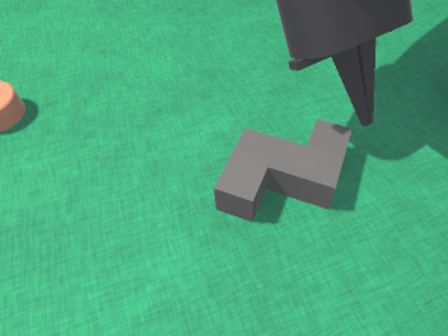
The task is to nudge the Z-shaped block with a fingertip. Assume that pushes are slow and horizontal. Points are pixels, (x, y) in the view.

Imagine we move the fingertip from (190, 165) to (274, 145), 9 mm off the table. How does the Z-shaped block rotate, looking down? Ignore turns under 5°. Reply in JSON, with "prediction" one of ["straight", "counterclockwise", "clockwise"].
{"prediction": "clockwise"}
